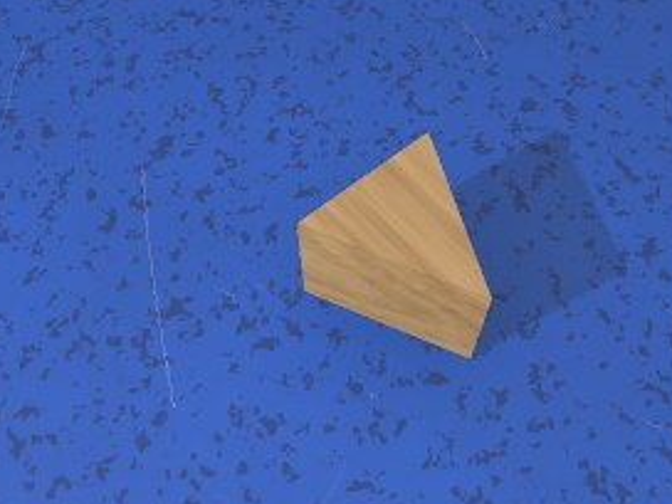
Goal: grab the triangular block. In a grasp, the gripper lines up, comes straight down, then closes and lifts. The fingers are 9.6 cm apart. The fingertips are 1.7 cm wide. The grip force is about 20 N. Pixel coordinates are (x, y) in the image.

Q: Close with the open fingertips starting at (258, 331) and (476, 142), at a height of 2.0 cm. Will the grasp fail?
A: No.
